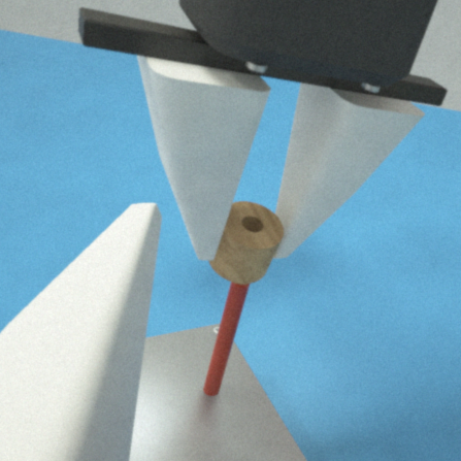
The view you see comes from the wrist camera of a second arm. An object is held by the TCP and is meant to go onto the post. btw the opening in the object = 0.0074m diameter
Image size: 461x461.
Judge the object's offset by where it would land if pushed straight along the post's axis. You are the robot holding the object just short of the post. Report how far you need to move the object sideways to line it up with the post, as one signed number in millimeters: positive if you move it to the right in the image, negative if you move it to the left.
+2.9 mm
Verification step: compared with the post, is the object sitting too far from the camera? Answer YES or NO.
NO
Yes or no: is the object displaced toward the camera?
Yes
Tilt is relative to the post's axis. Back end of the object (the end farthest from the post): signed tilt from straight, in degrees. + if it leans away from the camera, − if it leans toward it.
-12°
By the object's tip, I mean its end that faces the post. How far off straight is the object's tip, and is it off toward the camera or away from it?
12°, away from the camera
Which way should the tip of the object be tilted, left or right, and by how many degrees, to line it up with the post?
Right, 5 degrees
